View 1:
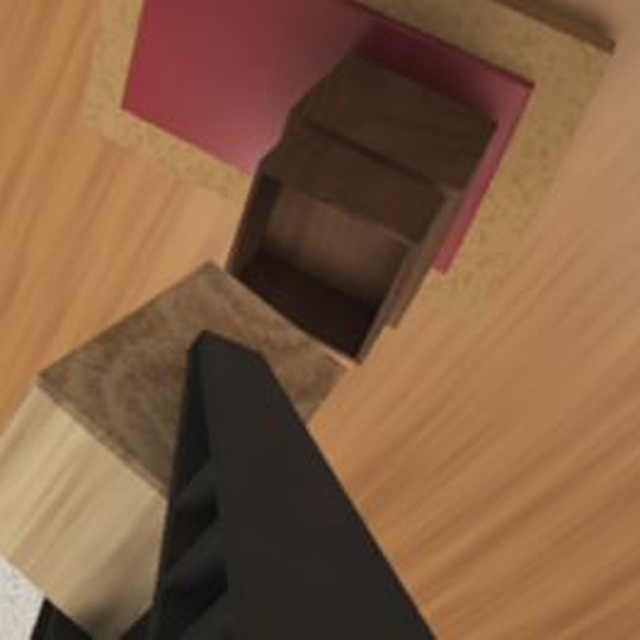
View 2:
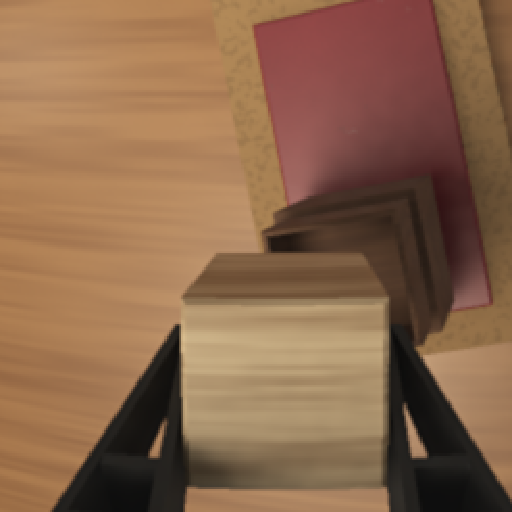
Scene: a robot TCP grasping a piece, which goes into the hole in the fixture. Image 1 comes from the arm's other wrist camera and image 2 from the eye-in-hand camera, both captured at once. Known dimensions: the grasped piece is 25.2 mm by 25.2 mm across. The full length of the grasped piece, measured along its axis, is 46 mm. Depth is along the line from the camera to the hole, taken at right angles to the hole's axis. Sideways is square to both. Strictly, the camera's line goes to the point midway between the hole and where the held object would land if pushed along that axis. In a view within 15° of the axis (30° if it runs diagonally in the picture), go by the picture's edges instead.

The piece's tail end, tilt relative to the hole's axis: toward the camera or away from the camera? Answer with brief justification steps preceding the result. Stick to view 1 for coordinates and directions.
If it were straight, the piece would be seen about 48° from end-on
It's seen about 32° from end-on
Its tail end leans 48 - 32 = 16° toward the camera, so its leading end points away from the camera
=> toward
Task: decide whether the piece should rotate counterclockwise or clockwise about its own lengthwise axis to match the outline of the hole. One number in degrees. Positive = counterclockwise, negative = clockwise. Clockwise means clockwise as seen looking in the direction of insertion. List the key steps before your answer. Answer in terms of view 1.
Across its leading end, its midline runs from x=173, y=321 to x=296, y=422
Matched to the hole, that would run from x=167, y=332 to x=304, y=411
So it's rolled about 11° clockwise
=> +11
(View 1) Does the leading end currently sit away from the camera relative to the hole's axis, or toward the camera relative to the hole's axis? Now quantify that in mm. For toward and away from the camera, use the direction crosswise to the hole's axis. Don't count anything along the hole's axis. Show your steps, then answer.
View 1: leading end at x=234, y=371, hole at x=311, y=269
View 2: leading end at x=289, y=322, hole at x=340, y=289
Let g be the gap along the axis, d the offset away from view 1's camera, and s the offset to the right in view 1
s ≈ 0.3 mm
In view 1 it looks 18.9 mm out along the axis: 0.64 g + 0.76 d = 18.9
In view 2 it looks -2.2 mm across the axis (right is positive): -0.74 d + 0.67 s = -2.2
Solving: g = 25.7 mm, d = 3.2 mm
=> 3.2 mm away
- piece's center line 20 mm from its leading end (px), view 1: x=175, y=428
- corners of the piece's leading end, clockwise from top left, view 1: x=214, y=264, x=342, y=367, x=253, y=471, x=136, y=373
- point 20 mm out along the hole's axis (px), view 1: x=258, y=338
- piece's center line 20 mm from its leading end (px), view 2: x=288, y=349
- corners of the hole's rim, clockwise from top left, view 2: x=266, y=236, x=391, y=215, x=415, y=341, x=291, y=357
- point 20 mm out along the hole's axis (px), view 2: x=315, y=314
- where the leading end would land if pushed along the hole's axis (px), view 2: x=324, y=290
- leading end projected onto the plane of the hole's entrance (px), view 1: x=303, y=282
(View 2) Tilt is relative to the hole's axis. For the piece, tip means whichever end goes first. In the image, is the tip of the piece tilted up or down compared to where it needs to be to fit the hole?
down
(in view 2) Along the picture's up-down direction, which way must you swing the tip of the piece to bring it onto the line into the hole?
Upward
